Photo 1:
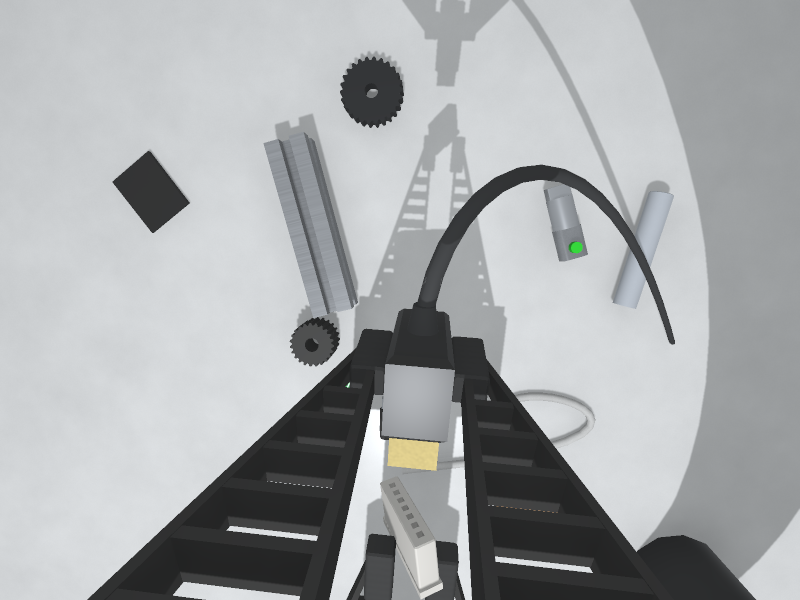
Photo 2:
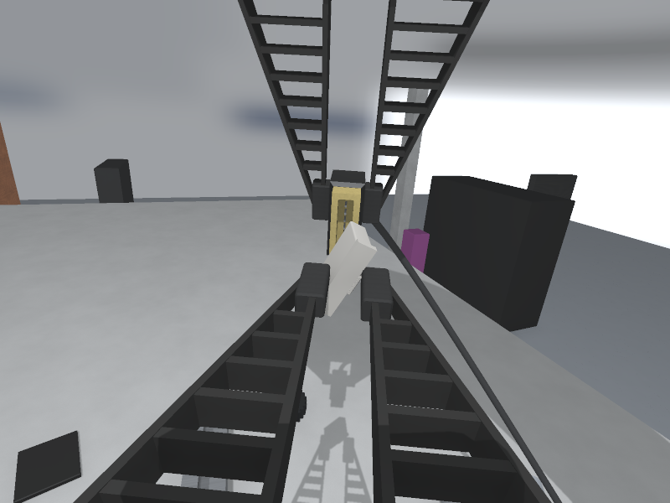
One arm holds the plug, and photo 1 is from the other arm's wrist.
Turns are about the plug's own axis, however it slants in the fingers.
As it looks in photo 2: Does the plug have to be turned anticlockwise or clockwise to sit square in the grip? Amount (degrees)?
Anticlockwise, 27°
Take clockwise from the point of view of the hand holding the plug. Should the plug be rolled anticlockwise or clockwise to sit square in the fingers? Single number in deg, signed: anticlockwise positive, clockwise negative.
27
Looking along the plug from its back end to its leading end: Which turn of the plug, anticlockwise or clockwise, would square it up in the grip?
Anticlockwise
